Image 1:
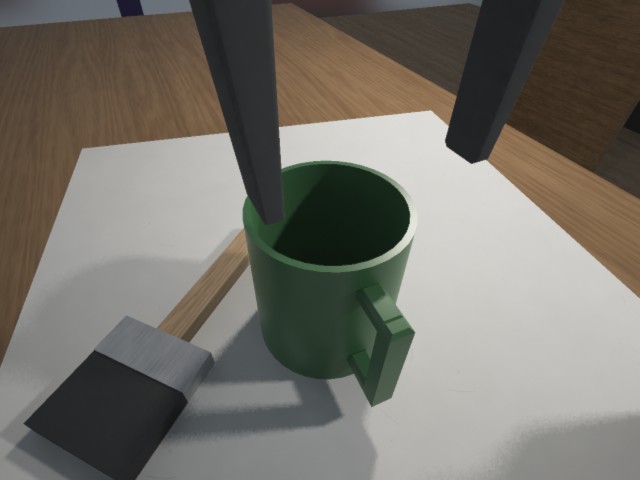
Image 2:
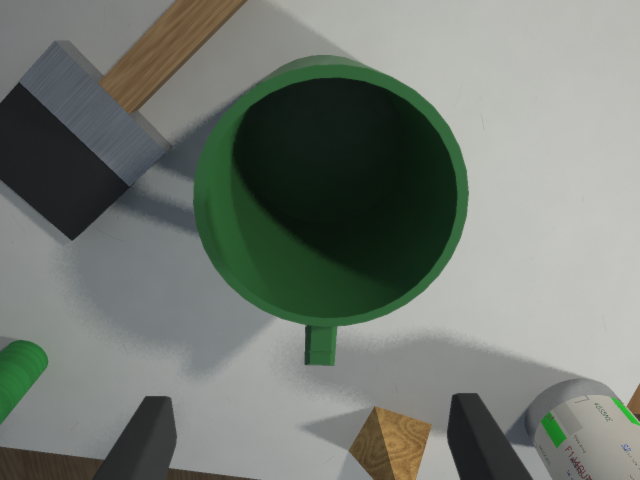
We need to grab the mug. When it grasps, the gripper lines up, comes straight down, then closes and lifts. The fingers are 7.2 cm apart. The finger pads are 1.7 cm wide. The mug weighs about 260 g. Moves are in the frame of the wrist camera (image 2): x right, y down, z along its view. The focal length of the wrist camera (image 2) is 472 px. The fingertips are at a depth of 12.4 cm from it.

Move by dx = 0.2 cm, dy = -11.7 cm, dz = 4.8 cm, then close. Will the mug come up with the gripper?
No
